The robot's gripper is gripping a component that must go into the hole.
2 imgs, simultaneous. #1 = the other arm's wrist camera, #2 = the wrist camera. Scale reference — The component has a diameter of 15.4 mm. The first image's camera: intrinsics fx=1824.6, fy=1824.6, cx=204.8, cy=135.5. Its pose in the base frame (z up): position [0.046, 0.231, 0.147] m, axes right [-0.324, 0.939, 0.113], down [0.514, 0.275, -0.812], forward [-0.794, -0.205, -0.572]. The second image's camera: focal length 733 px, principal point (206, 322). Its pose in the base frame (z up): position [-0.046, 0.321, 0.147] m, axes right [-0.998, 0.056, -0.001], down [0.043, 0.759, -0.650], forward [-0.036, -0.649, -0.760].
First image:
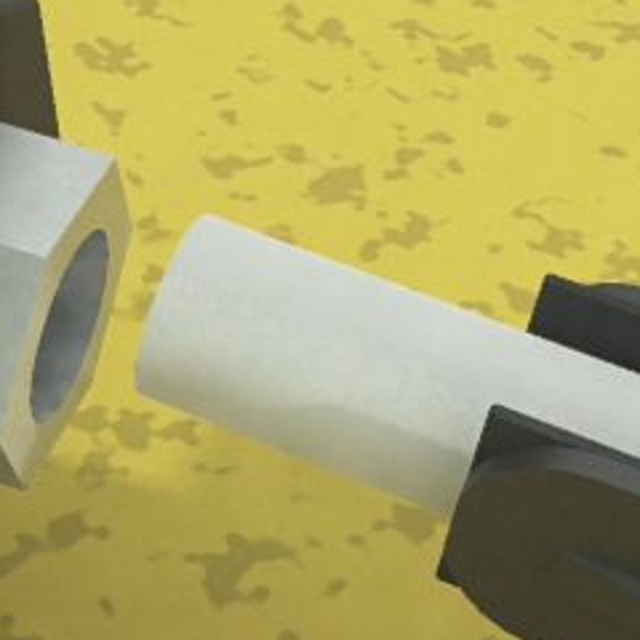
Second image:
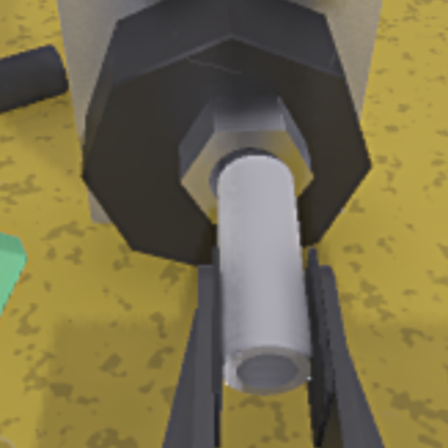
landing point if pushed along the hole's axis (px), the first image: (77, 274)
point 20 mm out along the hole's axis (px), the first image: (300, 399)
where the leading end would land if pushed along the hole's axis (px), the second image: (251, 160)
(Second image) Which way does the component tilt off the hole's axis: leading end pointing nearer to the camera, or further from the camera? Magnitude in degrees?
nearer, 1.4°
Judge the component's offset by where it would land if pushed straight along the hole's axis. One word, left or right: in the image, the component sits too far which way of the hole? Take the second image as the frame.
right
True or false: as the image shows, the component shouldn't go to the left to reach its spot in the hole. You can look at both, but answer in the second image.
False
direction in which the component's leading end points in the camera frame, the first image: [-0.92, -0.33, 0.23]
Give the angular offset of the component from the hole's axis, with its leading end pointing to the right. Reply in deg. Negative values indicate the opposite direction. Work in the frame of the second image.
3.5
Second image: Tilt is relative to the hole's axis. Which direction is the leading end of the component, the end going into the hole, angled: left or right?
right
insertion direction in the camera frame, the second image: [-0.06, -0.76, 0.65]
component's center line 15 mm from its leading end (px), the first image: (349, 371)
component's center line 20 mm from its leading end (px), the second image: (259, 255)
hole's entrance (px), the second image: (247, 179)
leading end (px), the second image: (255, 185)
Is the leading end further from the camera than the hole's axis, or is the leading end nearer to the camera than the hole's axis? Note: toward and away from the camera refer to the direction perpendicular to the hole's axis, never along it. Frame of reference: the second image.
nearer
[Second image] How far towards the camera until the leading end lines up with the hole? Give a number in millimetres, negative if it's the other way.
-5.0
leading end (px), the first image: (175, 304)
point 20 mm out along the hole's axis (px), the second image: (256, 242)
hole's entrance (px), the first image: (70, 326)
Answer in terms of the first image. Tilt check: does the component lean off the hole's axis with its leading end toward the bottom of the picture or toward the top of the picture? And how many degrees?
up, 3.6°
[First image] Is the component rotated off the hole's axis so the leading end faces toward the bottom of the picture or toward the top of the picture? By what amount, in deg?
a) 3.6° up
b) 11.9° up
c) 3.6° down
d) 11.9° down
a
